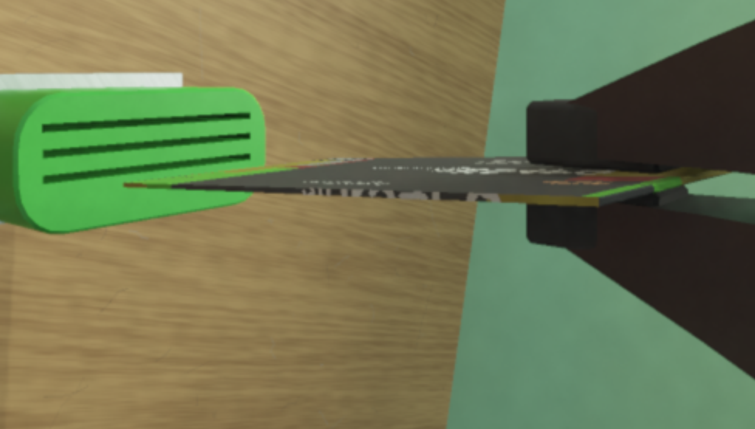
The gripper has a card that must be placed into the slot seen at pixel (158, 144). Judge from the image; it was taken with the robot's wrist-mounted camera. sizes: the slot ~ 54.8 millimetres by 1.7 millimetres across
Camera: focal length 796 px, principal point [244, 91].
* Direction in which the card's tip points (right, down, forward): [-0.65, 0.07, 0.76]
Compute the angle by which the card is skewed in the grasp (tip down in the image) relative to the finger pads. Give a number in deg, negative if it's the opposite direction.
5
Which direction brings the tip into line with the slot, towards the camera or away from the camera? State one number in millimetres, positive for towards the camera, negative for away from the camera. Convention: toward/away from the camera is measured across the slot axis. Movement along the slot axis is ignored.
7
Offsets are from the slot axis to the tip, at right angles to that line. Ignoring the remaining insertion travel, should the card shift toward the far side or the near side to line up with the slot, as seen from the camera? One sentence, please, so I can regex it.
It should shift toward the near side.
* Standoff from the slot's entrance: 18 mm
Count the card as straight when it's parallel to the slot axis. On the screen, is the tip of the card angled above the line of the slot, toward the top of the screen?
No
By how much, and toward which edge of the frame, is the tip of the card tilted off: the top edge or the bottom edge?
4° toward the bottom edge
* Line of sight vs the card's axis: 40°
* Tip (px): [238, 171]
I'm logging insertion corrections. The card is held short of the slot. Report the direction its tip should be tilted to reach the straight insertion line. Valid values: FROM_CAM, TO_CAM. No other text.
TO_CAM
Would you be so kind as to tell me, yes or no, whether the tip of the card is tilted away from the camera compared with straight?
Yes
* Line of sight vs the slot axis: 39°
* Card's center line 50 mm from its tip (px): [449, 173]
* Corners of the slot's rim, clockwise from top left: [45, 149], [248, 132], [248, 139], [45, 158]
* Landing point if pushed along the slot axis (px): [181, 164]
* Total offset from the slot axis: 8 mm
